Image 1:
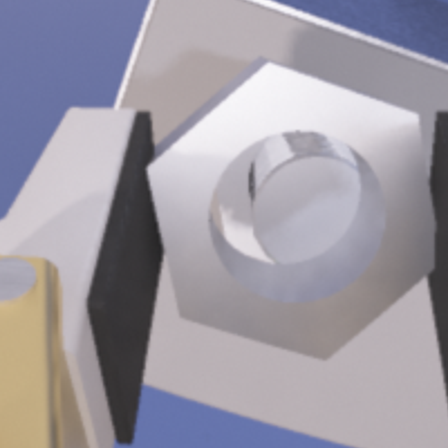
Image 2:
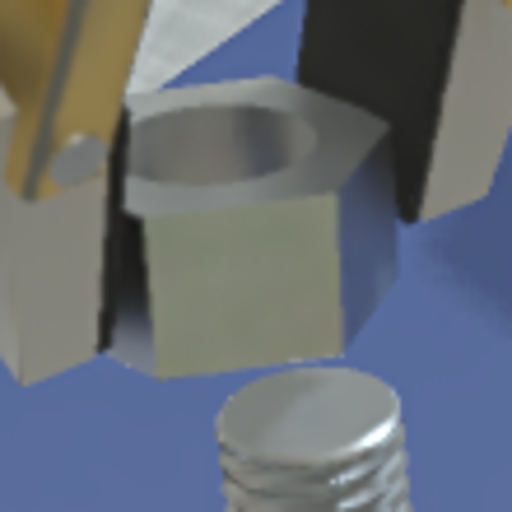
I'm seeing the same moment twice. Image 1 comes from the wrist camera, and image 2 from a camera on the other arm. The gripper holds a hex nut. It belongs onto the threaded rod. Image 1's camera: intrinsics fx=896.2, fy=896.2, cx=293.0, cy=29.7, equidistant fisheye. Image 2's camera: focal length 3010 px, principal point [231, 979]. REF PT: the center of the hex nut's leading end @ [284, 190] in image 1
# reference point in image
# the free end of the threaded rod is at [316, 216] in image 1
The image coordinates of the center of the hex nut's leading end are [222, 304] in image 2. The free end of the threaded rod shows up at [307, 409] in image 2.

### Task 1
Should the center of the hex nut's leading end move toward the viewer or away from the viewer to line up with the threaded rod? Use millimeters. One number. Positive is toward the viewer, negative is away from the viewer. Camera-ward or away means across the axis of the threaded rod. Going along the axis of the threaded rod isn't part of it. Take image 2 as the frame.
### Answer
+3
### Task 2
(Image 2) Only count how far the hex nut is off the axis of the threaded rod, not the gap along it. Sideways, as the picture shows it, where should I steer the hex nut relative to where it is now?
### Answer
Further right
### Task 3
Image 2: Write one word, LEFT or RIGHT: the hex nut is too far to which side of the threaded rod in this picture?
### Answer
LEFT
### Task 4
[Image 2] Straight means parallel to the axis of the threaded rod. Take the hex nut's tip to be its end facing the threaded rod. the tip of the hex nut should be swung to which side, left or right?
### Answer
right
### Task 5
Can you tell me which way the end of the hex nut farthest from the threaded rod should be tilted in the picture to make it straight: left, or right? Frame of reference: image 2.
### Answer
Left
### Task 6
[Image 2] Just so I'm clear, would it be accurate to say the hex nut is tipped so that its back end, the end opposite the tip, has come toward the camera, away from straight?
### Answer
No
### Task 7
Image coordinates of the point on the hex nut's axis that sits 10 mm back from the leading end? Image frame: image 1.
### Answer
[294, 210]
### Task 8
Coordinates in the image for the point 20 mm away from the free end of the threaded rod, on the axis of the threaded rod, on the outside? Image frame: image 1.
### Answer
[329, 266]
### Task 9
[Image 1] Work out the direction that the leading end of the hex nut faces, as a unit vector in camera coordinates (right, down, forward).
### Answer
[-0.10, -0.02, 0.99]
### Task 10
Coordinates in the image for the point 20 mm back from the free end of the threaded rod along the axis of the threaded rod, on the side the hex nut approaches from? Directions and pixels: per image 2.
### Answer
[284, 185]
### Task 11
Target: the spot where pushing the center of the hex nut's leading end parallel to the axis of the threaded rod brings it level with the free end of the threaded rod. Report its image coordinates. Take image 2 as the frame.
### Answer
[234, 401]
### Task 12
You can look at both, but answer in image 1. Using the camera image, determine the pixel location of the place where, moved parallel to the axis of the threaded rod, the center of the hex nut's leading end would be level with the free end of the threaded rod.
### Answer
[282, 173]
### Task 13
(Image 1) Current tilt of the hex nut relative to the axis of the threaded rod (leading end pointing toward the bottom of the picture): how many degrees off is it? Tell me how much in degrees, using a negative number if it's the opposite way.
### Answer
+1.3
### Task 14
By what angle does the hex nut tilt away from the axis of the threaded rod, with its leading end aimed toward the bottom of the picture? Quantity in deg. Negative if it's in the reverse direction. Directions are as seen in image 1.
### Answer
+1.3
